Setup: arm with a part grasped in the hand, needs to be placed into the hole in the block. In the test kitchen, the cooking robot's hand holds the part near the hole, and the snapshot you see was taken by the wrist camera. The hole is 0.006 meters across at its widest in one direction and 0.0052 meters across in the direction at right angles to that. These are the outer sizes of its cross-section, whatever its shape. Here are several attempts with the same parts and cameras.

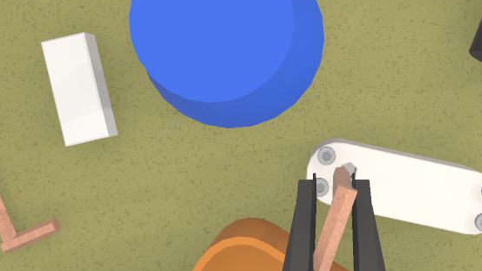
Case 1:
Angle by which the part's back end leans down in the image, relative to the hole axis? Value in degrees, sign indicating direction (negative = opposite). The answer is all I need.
-1.4
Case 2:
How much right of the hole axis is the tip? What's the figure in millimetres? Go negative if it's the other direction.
-3
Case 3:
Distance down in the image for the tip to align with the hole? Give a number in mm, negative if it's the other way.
0
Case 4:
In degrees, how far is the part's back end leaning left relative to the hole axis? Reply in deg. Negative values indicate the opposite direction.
1.9

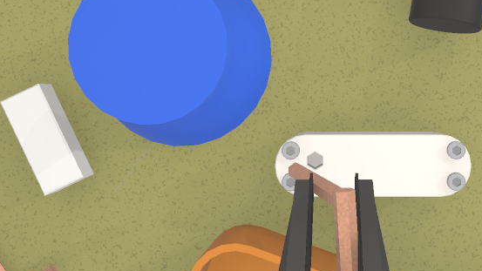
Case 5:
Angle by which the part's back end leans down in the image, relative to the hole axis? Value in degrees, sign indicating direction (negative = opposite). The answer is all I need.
1.5
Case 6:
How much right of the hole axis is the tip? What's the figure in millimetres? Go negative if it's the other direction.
-6
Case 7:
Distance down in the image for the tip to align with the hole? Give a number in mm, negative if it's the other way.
-2
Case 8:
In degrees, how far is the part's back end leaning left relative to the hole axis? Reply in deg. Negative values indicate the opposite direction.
-16.7

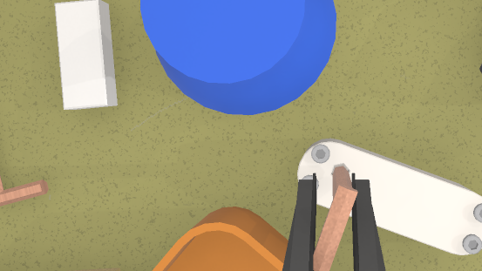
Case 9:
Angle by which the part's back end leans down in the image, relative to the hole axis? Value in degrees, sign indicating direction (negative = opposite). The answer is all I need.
0.0
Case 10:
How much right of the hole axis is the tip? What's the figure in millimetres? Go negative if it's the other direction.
0
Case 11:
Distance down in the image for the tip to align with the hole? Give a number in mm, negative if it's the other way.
0
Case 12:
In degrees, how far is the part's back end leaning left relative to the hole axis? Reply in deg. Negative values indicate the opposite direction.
0.0

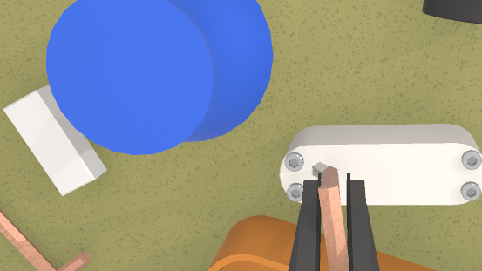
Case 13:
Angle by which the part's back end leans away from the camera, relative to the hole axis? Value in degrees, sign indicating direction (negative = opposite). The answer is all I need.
-17.0
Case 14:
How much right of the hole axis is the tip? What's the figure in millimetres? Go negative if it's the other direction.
4
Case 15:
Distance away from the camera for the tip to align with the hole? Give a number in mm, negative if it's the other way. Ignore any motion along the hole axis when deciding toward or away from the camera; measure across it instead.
1
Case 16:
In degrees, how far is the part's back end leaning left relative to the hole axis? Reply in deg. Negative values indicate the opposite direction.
-0.6

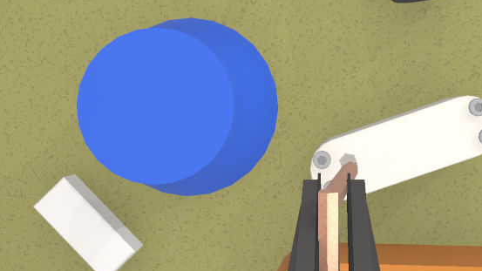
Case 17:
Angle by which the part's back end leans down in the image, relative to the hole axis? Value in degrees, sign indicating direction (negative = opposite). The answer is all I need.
2.6
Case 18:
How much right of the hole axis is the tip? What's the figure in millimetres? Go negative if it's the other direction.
0
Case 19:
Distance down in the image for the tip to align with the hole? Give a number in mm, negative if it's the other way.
-1
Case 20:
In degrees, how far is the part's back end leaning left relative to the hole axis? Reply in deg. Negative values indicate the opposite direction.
7.7

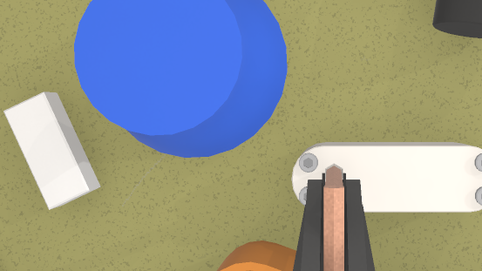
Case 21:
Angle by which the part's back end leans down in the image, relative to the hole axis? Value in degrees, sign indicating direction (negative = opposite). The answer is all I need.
0.0
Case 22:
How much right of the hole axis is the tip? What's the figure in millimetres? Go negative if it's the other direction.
0
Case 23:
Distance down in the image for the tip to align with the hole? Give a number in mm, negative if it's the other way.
0
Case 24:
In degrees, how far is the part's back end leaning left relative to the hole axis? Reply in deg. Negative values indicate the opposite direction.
0.0

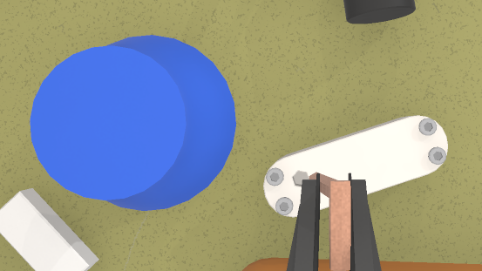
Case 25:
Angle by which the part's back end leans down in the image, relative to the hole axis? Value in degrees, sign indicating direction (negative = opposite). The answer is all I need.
-2.9
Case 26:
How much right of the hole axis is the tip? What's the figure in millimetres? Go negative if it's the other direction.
6
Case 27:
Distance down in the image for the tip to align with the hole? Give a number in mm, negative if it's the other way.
1
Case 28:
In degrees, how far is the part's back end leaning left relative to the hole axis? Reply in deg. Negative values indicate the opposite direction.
-6.9

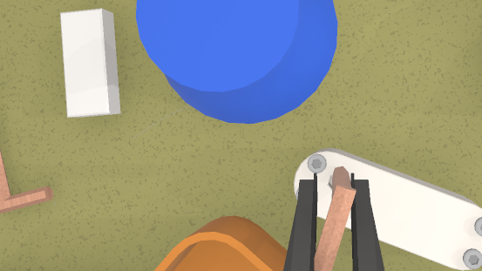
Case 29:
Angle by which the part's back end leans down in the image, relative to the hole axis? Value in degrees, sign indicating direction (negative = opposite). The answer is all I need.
0.7
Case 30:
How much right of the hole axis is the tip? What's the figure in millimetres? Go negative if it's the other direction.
1
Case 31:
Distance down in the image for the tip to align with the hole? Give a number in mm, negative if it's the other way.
3
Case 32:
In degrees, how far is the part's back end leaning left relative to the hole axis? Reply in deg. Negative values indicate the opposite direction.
-3.0
